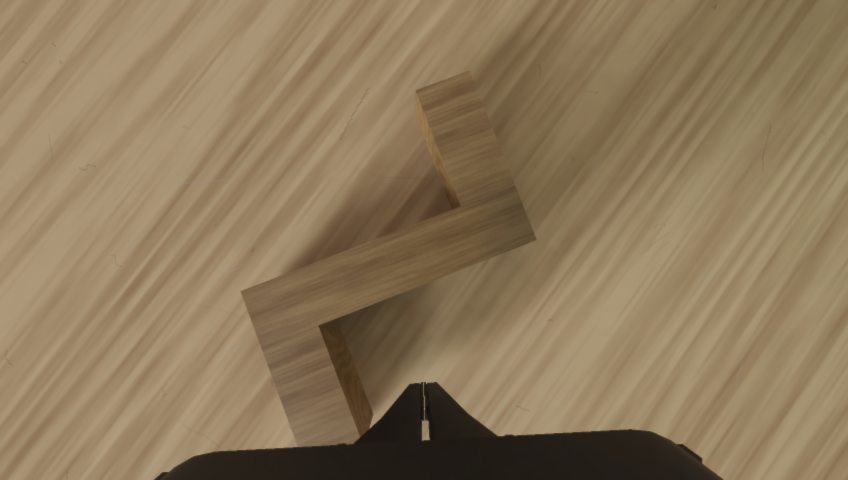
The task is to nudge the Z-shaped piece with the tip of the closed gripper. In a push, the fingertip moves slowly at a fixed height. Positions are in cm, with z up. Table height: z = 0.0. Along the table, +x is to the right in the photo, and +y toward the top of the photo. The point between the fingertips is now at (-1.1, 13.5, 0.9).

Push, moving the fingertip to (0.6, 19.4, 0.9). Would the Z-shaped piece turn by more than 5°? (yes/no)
yes

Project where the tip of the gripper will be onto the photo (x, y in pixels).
(467, 233)
